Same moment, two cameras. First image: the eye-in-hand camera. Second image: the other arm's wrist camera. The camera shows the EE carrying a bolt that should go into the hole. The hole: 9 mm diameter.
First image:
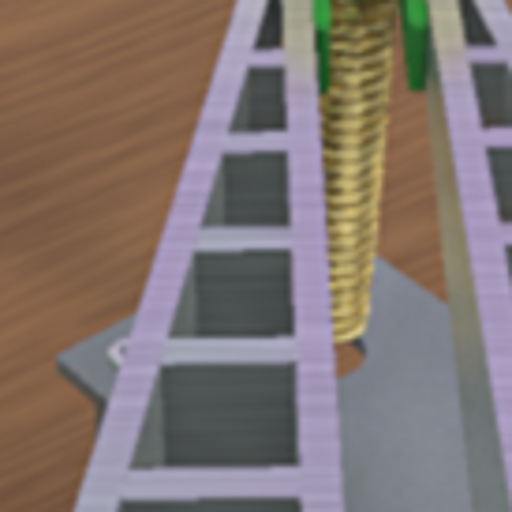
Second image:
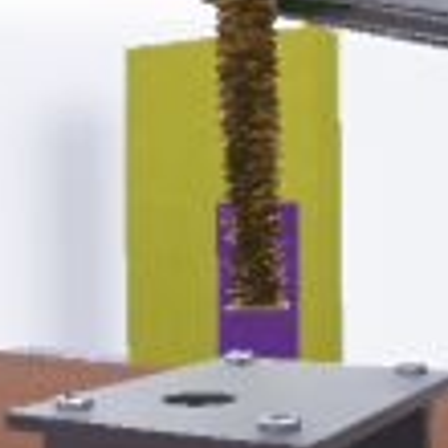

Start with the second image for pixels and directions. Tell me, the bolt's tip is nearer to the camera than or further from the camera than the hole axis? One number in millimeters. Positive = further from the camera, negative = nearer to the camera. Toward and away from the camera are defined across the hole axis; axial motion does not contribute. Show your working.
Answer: The second image: bottom at (257, 310), hole at (199, 399)
The first image: bottom at (328, 319), hole at (322, 349)
Let g be the gap along the axis, d the offset away from the second image's camera, and s the offset to the right in the second image
s ≈ 7.1 mm
In the second image it looks 10.4 mm out along the axis: 0.98 g + 0.18 d - 0.01 s = 10.4
In the first image it looks 0.4 mm across the axis (right is positive): 0.96 d - 0.28 s = 0.4
Solving: g = 10.2 mm, d = 2.5 mm
Answer: +2.5
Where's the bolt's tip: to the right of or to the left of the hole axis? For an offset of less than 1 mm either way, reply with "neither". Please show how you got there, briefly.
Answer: Bottom at (257, 310), hole at (199, 399)
Gap along the axis ≈ 10.2 mm
Pushed straight in, it lands at (259, 394)
Its miss has a component of 60.0 px to the right
Scale that way ≈ 8.45 px/mm
Offset = 60.0 / 8.45 = 7.1 mm
Answer: right
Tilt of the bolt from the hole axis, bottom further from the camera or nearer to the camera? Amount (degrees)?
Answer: nearer, 2 deg
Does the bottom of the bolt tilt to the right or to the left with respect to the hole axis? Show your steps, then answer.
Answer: Bottom at (257, 310)
30 mm back along its center line: (247, 59)
If it were straight, that would be at (254, 57)
The difference has a component of 7.6 px to the left
At about 8.38 px/mm, that's 7.6 / 8.38 = 0.9 mm
Its upper end leans asin(0.9 / 30) = 2° that way, so its bottom points to the right
Answer: right
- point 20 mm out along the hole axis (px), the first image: (329, 192)
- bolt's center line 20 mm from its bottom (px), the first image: (343, 150)
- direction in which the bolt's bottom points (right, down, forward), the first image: [-0.05, 0.88, 0.47]
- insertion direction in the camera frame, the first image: [-0.01, 0.87, 0.49]
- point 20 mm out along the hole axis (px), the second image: (196, 228)
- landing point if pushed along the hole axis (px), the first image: (324, 399)
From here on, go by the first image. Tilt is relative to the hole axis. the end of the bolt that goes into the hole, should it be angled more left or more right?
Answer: right
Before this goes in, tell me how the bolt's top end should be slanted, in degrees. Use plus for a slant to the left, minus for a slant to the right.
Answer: +2°
